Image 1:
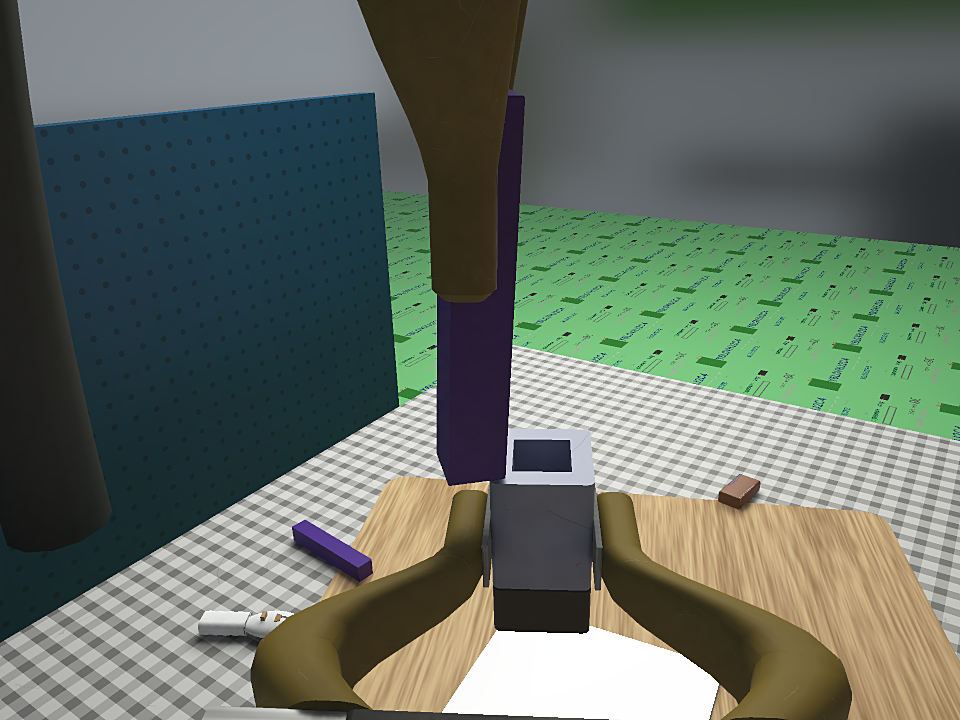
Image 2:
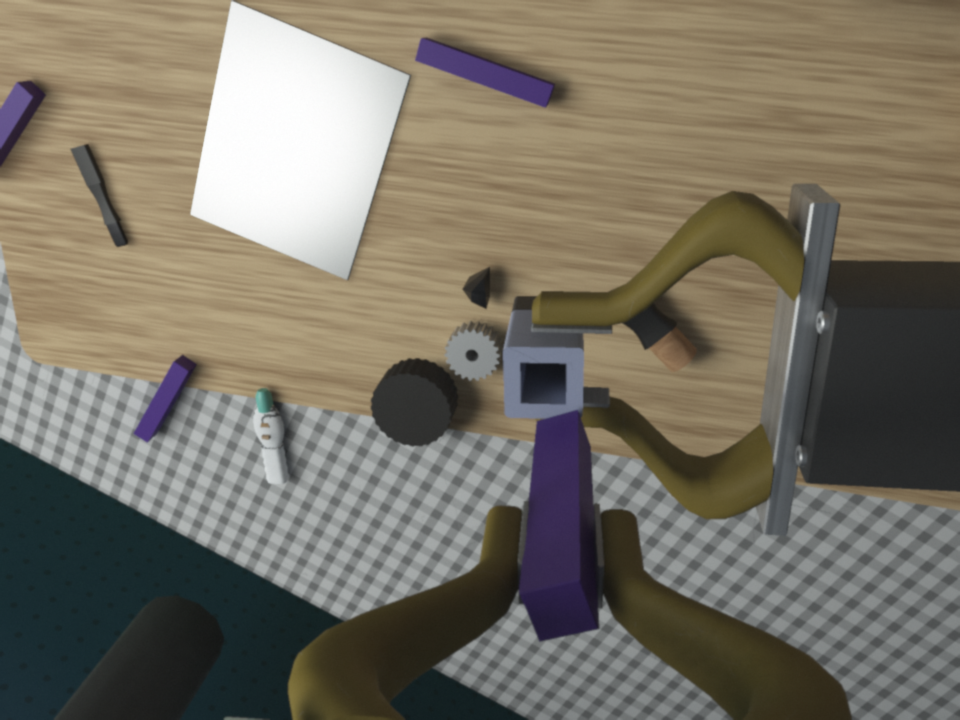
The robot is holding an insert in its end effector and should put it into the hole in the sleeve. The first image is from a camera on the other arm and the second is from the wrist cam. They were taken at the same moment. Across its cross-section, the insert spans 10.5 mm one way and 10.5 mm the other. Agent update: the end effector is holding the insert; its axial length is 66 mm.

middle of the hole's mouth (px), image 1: [541, 455]
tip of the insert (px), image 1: [470, 466]
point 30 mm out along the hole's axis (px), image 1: [542, 307]
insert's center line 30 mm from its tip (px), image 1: [474, 317]
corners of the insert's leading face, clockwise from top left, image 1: [436, 454], [490, 448], [505, 479], [448, 487]
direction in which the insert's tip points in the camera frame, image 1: [-0.03, 0.89, 0.45]
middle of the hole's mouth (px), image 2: [543, 383]
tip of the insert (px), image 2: [563, 433]
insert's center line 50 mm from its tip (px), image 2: [560, 554]
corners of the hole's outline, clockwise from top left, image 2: [520, 362], [566, 363], [566, 404], [520, 403]
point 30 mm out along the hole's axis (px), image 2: [537, 449]
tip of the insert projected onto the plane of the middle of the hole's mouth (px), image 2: [563, 432]
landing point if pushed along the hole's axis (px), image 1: [470, 469]
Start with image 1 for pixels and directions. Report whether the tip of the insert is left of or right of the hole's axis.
left
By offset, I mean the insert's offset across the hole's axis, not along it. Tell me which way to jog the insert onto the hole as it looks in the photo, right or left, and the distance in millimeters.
Right, 13 millimeters
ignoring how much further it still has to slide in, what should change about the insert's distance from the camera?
make it farther
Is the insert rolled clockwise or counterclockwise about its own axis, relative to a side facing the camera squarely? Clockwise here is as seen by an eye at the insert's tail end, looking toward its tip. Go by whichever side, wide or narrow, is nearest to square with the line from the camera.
counterclockwise
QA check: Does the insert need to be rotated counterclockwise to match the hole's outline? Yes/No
No
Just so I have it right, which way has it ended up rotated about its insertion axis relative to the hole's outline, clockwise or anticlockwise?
Anticlockwise
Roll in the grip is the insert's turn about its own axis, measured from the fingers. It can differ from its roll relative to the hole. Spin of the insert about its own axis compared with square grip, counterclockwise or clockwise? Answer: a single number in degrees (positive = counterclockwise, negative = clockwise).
19
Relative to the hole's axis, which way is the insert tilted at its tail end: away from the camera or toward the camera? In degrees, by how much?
0°
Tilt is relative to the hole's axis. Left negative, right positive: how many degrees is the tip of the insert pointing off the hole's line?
-4°
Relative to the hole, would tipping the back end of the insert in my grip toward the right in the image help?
No
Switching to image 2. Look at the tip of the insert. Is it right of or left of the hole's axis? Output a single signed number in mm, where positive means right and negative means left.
6
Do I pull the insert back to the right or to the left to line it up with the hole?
left
